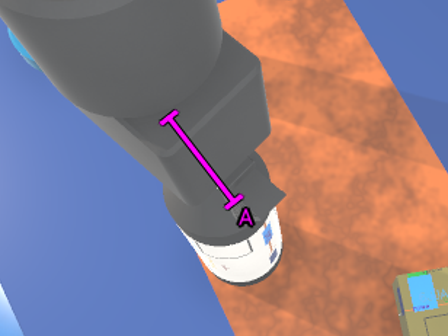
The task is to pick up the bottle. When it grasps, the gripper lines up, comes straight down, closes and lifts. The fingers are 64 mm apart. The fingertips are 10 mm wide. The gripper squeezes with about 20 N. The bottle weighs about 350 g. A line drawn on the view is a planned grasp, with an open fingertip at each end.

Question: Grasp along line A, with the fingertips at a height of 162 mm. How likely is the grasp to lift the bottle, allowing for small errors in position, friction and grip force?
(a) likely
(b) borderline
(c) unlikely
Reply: a
